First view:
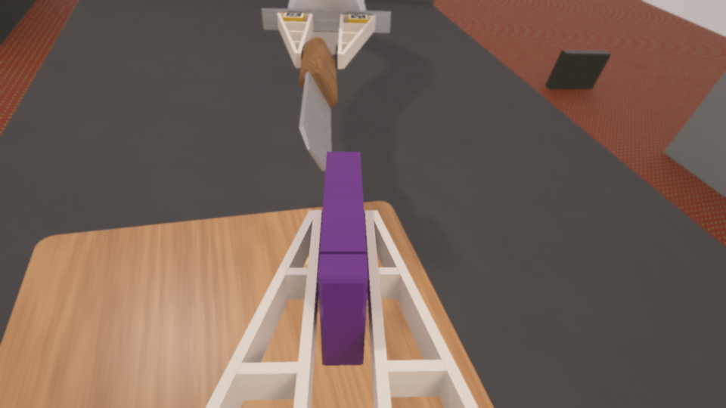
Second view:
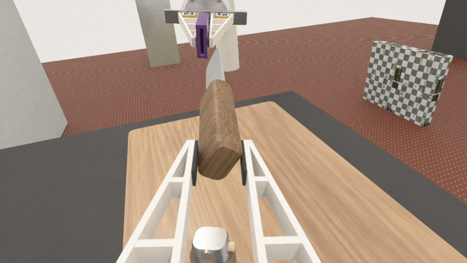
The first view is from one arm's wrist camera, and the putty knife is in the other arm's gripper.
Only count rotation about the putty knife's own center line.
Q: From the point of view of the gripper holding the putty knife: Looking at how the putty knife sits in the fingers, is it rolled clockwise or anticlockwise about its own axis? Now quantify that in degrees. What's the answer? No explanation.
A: 28 degrees clockwise
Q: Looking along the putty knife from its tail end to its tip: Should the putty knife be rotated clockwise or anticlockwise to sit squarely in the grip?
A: Anticlockwise
